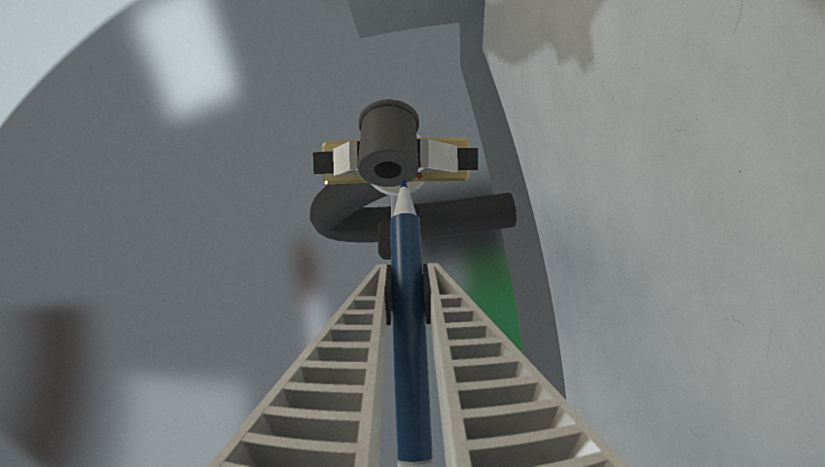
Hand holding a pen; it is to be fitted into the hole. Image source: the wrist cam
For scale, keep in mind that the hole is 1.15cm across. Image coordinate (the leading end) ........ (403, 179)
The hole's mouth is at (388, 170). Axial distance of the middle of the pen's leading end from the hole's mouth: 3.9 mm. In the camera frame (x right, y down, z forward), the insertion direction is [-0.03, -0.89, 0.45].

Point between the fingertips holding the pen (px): (407, 279)
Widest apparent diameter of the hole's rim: 28 px
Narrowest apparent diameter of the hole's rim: 17 px
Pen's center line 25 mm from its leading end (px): (405, 235)
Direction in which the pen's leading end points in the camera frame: [-0.04, -0.89, 0.45]
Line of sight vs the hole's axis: 52 deg
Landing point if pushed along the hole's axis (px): (403, 172)
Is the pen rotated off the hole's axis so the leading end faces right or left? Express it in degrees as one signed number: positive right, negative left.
-1
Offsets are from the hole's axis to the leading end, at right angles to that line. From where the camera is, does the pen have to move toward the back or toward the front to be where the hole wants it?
front
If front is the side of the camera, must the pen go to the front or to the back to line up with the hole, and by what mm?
To the front, 1.2 mm.
